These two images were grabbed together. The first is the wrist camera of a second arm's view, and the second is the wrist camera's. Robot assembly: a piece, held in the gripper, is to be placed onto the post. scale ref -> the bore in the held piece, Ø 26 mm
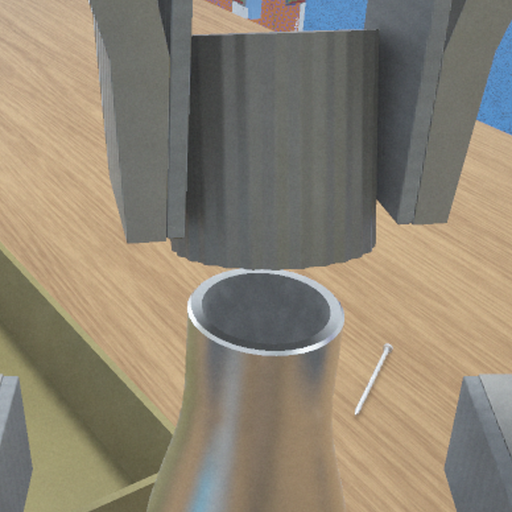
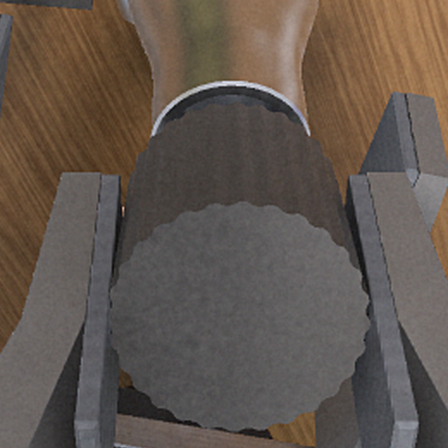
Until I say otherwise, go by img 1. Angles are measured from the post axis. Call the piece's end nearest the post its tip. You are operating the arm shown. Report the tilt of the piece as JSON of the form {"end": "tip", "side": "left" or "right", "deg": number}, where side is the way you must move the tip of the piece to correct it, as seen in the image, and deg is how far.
{"end": "tip", "side": "left", "deg": 5.7}
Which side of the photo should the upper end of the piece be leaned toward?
The right.
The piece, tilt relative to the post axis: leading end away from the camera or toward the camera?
toward
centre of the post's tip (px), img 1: [266, 306]
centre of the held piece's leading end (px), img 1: [272, 243]
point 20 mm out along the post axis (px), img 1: [276, 188]
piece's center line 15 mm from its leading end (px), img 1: [270, 140]
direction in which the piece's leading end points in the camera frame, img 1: [0.03, 0.97, 0.24]
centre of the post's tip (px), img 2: [230, 147]
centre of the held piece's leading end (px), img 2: [232, 200]
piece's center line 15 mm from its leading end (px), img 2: [235, 254]
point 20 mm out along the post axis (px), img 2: [235, 243]
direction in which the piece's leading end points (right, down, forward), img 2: [0.02, -0.29, 0.96]
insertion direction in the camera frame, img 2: [0.00, -0.54, 0.84]
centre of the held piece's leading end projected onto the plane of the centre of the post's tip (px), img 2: [230, 149]
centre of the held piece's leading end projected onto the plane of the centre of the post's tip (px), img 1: [266, 307]
